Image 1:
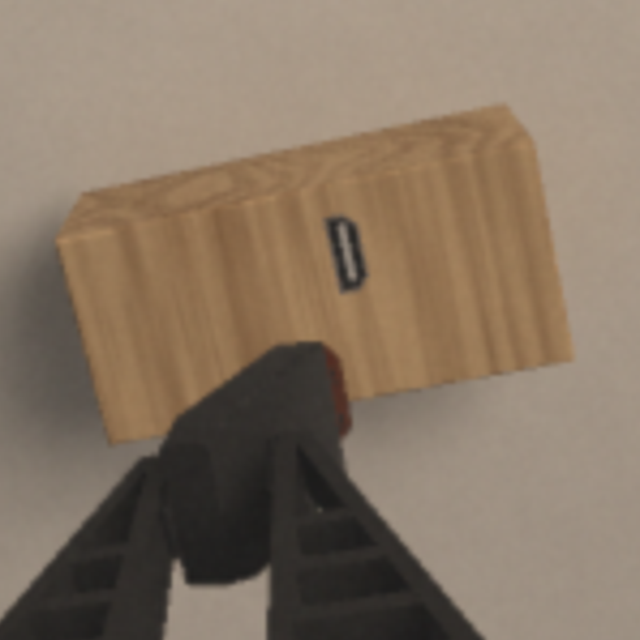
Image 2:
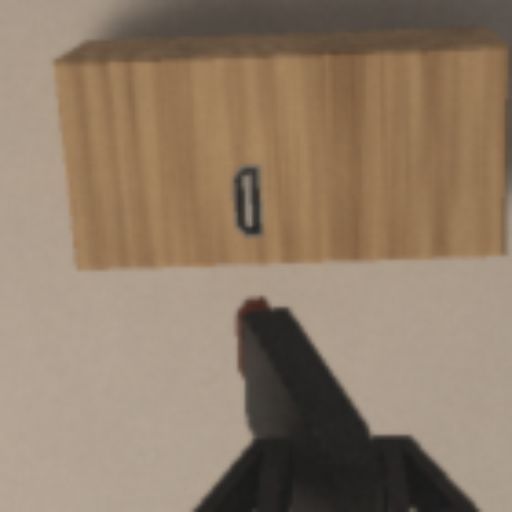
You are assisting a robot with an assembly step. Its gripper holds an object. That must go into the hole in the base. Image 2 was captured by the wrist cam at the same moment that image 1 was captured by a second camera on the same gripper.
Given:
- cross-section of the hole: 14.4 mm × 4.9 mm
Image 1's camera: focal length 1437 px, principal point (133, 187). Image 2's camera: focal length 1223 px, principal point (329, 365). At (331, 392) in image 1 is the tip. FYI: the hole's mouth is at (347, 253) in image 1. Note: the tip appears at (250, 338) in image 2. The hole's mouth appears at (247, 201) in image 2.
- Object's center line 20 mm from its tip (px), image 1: (284, 435)
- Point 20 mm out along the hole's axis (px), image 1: (351, 285)
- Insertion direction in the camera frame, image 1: [0.11, -0.24, 0.96]
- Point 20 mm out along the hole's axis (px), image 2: (242, 225)
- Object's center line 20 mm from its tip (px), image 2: (288, 402)
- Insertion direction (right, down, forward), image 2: [-0.01, -0.36, 0.93]
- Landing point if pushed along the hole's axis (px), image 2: (269, 218)
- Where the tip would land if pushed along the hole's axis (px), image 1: (320, 239)
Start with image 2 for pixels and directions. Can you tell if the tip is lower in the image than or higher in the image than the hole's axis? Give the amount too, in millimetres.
3.6 mm lower
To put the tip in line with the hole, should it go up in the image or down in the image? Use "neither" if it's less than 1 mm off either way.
Up
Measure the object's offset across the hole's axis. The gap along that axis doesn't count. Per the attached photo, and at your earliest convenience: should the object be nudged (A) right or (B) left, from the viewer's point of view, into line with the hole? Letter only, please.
B
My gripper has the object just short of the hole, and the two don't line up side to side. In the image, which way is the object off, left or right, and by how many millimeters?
Right, 4.4 mm
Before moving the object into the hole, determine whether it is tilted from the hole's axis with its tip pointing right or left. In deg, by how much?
18° left
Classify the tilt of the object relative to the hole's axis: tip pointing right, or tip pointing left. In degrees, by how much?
18° left
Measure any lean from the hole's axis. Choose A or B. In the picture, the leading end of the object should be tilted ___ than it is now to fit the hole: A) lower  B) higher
A
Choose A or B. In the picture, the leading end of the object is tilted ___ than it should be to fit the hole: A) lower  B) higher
B
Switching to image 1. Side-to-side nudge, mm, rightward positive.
4.7 mm
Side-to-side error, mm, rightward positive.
-4.7 mm
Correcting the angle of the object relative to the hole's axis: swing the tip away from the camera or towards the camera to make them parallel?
Towards
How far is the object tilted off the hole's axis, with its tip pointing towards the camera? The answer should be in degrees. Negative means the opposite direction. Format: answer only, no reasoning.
-7
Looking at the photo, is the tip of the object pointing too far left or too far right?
It's pointing too far right.
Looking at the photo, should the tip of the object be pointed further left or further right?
It should be pointed further left.
